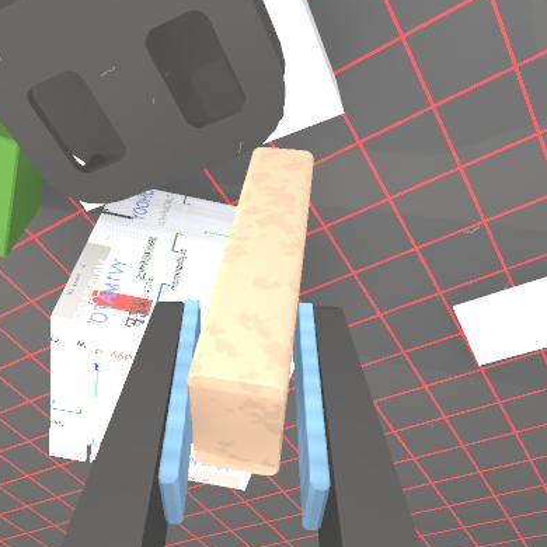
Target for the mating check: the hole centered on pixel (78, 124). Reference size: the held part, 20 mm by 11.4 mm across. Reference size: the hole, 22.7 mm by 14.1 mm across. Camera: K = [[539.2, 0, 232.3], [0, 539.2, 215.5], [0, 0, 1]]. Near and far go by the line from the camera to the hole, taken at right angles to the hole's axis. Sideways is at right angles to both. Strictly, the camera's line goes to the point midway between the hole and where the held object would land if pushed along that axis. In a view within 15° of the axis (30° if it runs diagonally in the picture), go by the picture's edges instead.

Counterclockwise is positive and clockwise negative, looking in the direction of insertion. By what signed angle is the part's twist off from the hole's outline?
-25.2°
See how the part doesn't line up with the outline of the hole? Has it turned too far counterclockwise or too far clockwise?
clockwise
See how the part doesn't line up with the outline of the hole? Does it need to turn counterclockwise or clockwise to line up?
counterclockwise
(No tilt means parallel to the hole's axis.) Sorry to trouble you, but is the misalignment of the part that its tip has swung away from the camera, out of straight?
No
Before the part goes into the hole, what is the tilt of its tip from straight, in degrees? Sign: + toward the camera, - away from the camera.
+5.0°
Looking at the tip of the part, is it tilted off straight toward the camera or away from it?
Toward
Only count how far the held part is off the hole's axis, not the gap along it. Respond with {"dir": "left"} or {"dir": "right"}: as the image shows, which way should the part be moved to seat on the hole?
{"dir": "left"}
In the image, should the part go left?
Yes
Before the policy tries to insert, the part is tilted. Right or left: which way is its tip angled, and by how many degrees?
Right, 4.6 degrees
